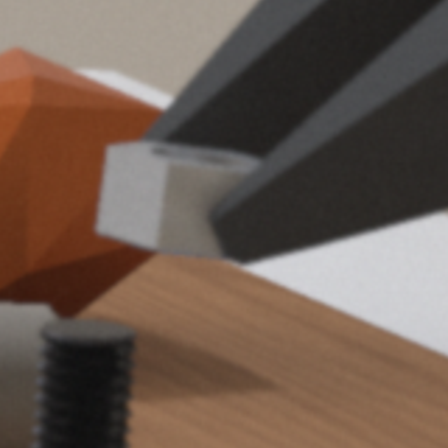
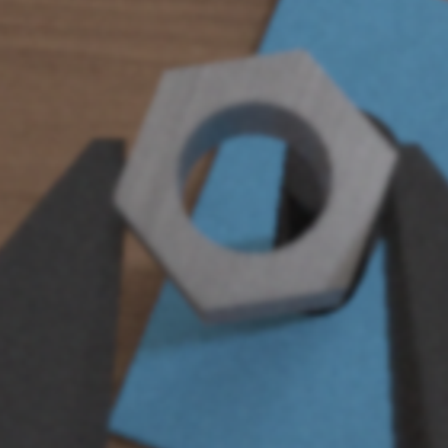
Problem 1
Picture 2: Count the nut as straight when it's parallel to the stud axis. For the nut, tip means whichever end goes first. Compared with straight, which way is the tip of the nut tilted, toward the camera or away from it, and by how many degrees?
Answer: Away from the camera, 4°
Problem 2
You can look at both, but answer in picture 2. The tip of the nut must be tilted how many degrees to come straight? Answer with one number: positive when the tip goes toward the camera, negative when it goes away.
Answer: +4°
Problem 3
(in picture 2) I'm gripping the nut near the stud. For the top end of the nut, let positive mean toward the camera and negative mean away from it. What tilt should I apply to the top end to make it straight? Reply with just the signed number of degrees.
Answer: -4
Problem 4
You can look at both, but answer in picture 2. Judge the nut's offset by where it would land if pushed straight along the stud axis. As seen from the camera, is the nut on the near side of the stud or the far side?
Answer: near
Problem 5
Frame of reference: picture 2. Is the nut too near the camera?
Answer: Yes
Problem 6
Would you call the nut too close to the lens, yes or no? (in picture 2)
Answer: Yes
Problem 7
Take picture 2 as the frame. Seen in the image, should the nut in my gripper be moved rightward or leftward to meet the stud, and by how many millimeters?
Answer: Rightward, 7.4 mm
